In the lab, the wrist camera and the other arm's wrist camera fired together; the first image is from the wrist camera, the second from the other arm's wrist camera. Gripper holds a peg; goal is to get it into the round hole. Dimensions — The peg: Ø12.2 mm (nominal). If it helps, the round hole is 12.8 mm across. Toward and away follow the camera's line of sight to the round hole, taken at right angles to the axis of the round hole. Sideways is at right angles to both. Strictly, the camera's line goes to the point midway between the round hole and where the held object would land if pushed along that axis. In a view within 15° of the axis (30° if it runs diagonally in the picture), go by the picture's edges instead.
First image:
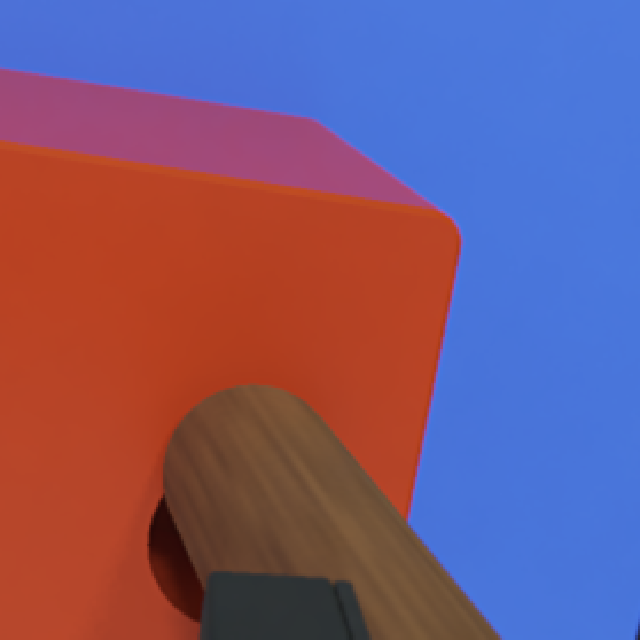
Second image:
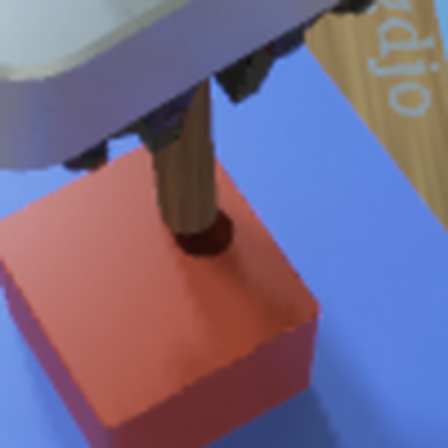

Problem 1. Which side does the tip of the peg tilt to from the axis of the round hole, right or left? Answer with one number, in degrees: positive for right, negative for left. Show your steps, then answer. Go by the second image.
Tip at [188, 208]
20 mm back along its center line: [183, 155]
If it were straight, that would be at [185, 159]
The difference has a component of 2.6 px left
At about 5.15 px/mm, that's 2.6 / 5.15 = 0.5 mm
Its tail end leans asin(0.5 / 20) = 1° that way, so its tip points right
Answer: 1
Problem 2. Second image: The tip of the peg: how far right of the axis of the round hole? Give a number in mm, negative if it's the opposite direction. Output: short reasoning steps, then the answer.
Tip at [188, 208], round hole at [203, 231]
Gap along the axis ≈ 1.4 mm
Pushed straight in, it lands at [188, 212]
Its miss has a component of 14.7 px left
Scale that way ≈ 4.85 px/mm
Offset = 14.7 / 4.85 = 3.0 mm
Answer: -3.0
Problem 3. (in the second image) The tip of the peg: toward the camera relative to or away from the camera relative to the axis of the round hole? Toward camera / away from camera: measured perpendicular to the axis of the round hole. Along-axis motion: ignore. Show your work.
The second image: tip at [188, 208], round hole at [203, 231]
The first image: tip at [251, 472], round hole at [238, 542]
Let g be the gap along the axis, d the offset away from the second image's camera, and s the offset to the right in the second image
s ≈ -3.0 mm
In the second image it looks 4.7 mm out along the axis: 0.48 g + 0.88 d + 0.01 s = 4.7
In the first image it looks -3.8 mm out along the axis: 0.42 g - 0.42 d + 0.8 s = -3.8
Solving: g = 1.3 mm, d = 4.7 mm
Answer: Away
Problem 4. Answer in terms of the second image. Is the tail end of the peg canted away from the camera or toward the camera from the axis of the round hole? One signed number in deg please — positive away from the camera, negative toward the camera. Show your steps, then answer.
If it were straight, the peg would be seen about 29° from end-on
It's seen about 32° from end-on
Its tail end leans 32 - 29 = 3° away from the camera, so its tip points toward the camera
Answer: 3
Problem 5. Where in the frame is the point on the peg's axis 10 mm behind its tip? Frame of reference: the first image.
[282, 524]
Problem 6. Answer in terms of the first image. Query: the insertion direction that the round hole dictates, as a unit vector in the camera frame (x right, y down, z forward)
[-0.05, -0.10, 0.99]
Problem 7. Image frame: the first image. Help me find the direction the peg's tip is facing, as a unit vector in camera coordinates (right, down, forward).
[-0.06, -0.05, 1.00]
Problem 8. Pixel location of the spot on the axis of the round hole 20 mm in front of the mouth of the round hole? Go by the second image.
[202, 182]
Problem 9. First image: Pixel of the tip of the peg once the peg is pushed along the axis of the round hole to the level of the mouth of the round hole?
[247, 465]
